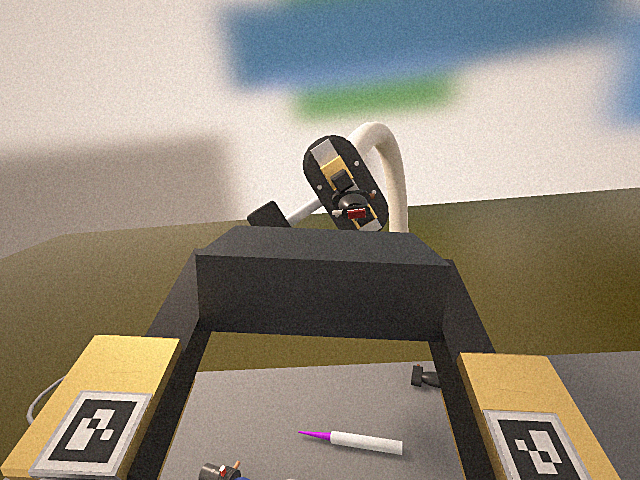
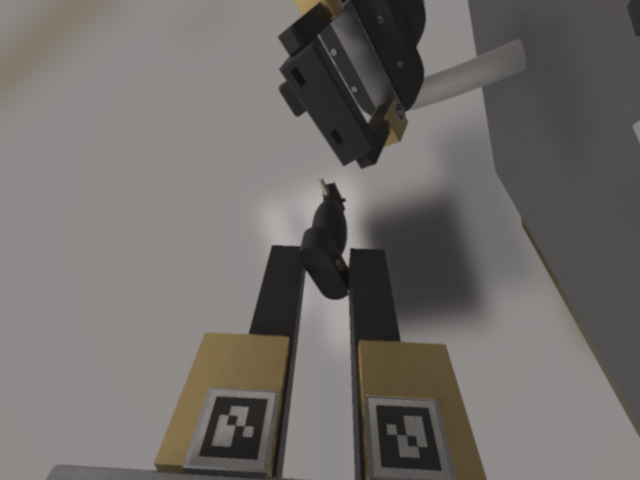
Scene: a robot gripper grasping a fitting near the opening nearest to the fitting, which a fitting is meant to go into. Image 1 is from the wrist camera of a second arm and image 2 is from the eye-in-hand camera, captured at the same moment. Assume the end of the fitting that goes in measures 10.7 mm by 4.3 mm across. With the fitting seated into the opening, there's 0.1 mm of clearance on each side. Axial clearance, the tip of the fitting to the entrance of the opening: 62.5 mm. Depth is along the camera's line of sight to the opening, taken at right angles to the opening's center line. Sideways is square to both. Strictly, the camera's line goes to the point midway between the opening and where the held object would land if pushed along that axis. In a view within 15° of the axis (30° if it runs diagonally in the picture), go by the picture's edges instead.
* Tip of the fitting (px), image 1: [357, 215]
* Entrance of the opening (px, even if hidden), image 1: [361, 247]
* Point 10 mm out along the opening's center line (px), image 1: [359, 241]
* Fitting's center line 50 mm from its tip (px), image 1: [351, 200]
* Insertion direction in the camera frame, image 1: [-0.02, 0.25, -0.97]
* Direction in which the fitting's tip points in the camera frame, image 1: [-0.02, 0.31, -0.95]
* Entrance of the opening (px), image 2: [337, 137]
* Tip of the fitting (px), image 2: [334, 191]
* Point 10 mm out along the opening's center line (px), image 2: [337, 143]
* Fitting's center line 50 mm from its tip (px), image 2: [326, 256]
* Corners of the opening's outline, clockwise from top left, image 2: [330, 132], [335, 129], [344, 142], [338, 146]
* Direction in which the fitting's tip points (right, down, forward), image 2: [0.10, -0.65, 0.76]
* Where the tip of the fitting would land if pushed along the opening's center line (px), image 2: [336, 144]
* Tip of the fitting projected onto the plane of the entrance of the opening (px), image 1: [370, 240]
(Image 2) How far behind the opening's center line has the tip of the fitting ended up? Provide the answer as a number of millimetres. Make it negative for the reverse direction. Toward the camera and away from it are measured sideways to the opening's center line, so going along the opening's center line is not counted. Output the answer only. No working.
4.9
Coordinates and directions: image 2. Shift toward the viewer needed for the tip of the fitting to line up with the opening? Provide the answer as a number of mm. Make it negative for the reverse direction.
4.9
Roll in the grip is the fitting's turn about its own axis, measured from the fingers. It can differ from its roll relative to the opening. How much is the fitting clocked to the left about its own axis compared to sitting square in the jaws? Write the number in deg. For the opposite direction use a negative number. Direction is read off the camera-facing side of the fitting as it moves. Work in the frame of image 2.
26
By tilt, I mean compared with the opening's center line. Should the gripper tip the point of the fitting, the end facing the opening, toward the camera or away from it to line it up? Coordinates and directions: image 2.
Away from it
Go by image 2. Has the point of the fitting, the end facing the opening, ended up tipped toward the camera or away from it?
Toward the camera
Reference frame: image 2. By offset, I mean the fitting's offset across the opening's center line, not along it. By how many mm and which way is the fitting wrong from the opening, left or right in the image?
0.7 mm left
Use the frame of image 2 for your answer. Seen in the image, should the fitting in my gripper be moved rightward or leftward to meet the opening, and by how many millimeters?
Rightward, 0.7 mm
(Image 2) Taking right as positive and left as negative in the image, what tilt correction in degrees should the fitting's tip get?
-3°
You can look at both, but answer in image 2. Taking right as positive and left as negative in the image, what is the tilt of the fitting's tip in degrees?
3°
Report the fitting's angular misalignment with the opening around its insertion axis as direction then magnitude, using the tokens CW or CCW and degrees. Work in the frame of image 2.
CW 9
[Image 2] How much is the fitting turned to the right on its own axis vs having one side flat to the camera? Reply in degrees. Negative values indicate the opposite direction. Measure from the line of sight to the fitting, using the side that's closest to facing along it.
-29
